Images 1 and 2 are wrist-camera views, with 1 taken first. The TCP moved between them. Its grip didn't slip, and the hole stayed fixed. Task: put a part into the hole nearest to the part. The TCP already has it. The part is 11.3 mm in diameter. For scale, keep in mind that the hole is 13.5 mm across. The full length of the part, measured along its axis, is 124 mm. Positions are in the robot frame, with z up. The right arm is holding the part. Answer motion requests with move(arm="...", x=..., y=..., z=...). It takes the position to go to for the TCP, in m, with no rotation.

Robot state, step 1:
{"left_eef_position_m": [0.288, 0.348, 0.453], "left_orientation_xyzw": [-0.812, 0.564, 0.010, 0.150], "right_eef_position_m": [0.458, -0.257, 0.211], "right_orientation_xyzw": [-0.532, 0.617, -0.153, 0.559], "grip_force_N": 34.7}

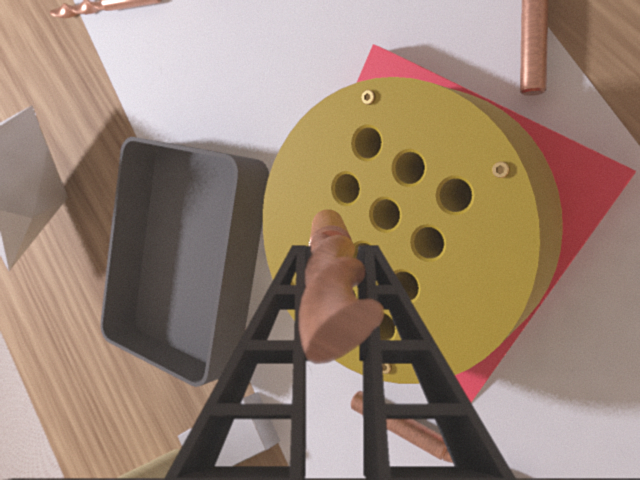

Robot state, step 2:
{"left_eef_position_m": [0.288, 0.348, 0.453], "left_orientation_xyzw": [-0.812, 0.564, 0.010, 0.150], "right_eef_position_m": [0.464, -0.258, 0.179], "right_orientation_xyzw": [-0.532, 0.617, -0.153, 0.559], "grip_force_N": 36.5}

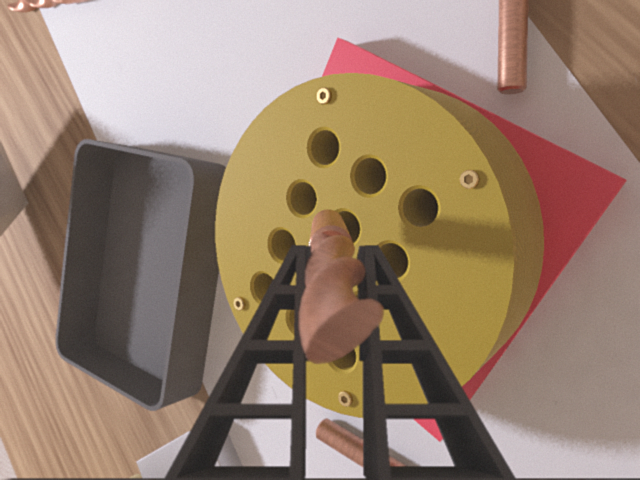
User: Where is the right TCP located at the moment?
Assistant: [0.464, -0.258, 0.179]
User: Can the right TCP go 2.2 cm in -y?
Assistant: move(arm="right", x=0.464, y=-0.280, z=0.179)
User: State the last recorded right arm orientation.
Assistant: [-0.532, 0.617, -0.153, 0.559]
